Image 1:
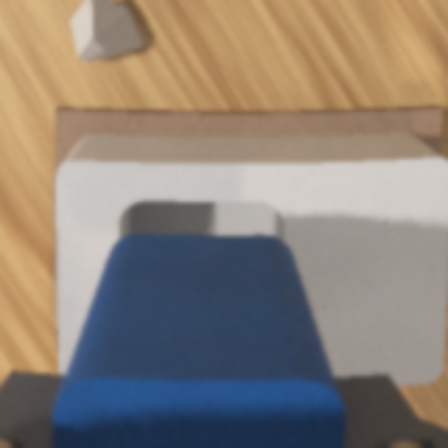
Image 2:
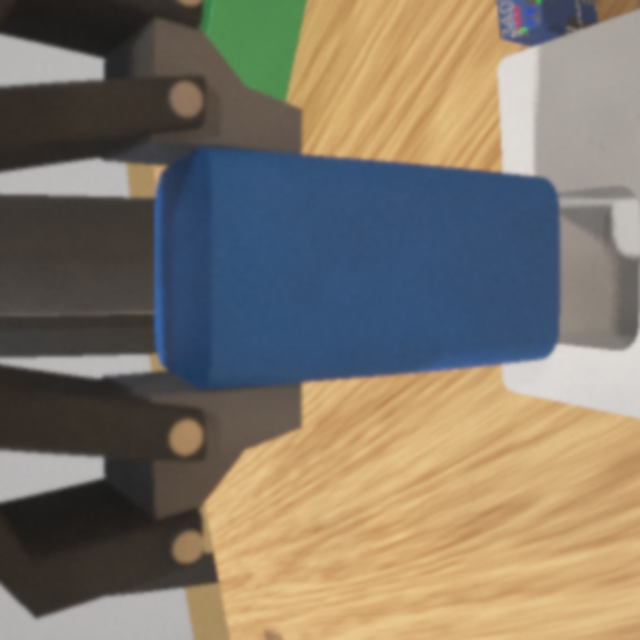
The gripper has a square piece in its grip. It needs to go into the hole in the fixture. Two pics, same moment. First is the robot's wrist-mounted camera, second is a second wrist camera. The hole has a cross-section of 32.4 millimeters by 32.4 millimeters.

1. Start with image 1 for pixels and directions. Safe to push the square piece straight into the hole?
Yes. It's lined up and straight, so guide it straight in.
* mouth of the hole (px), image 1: [200, 277]
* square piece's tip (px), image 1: [200, 319]
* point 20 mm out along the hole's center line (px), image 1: [200, 312]
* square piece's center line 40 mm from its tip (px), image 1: [199, 421]
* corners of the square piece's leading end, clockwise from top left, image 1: [107, 232], [295, 233], [290, 396], [108, 395]
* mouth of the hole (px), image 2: [579, 268]
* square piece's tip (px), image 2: [498, 268]
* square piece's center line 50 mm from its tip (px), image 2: [245, 268]
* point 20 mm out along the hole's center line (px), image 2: [511, 268]
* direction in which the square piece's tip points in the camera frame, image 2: [0.94, 0.00, 0.35]
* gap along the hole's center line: 23.3 mm
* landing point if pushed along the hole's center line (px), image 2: [579, 268]
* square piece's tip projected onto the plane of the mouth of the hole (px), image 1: [200, 277]
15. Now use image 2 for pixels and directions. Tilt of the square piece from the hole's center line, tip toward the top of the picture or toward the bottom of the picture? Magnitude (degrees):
0°
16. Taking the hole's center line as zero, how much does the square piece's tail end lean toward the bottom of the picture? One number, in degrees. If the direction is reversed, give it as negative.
0
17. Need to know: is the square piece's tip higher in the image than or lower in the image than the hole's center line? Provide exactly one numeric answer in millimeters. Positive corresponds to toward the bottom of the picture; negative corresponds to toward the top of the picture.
0.0
